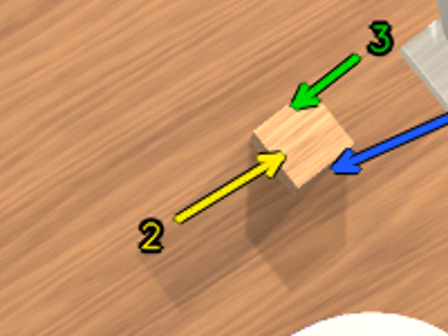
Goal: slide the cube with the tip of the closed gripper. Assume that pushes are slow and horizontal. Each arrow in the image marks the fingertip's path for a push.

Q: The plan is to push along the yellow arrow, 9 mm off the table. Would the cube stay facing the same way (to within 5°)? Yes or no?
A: Yes
